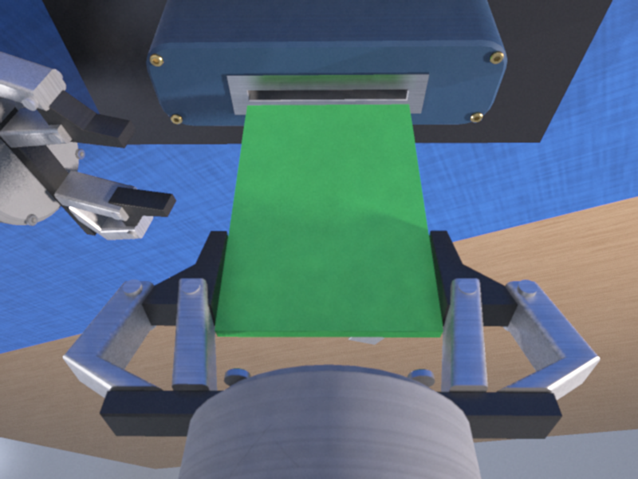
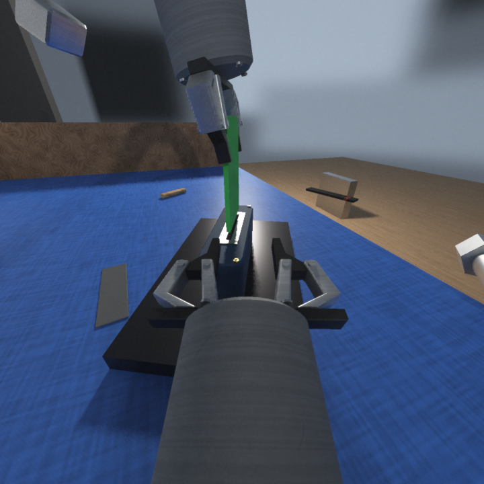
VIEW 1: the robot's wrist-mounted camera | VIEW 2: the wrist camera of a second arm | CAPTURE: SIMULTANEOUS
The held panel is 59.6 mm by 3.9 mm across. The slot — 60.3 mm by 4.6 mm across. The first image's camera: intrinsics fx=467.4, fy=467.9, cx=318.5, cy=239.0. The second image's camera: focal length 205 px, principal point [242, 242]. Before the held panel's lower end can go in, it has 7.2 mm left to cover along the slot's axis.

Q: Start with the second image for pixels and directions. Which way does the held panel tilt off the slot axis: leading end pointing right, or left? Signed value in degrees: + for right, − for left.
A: 0
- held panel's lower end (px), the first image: [327, 108]
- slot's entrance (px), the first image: [327, 95]
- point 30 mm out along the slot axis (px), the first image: [327, 152]
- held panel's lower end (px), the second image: [233, 219]
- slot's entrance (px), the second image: [233, 225]
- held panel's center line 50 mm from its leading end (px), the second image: [232, 167]
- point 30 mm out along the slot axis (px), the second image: [232, 197]
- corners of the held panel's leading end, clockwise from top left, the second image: [235, 208], [239, 208], [230, 232], [226, 232]
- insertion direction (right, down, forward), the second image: [0.00, 0.86, 0.51]
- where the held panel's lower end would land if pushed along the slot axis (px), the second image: [233, 225]
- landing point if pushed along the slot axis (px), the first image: [327, 95]
